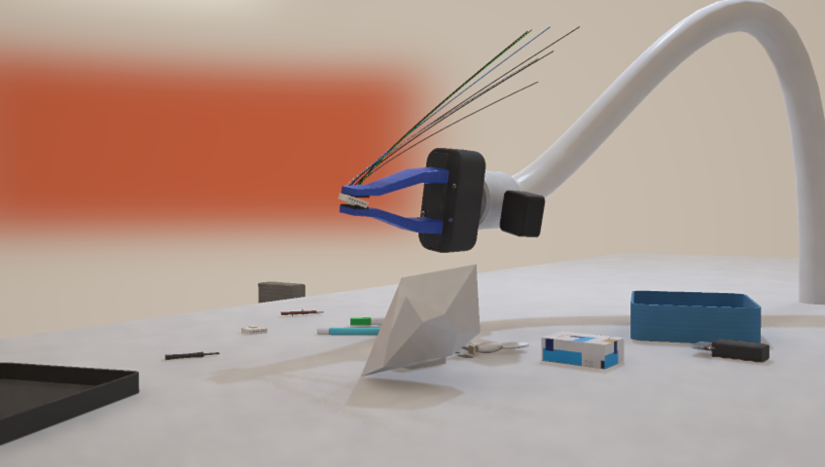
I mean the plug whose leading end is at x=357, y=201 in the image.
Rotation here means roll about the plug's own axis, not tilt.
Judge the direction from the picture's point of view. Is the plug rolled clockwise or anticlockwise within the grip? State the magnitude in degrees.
15.4 degrees clockwise
